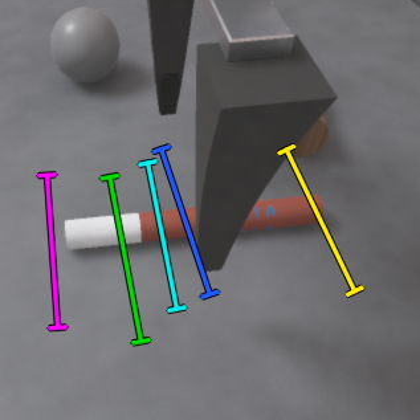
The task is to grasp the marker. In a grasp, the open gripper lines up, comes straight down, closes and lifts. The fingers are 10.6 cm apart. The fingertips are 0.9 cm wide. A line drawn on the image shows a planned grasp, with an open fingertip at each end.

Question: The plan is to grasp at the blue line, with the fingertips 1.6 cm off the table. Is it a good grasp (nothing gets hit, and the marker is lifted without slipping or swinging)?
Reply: No.
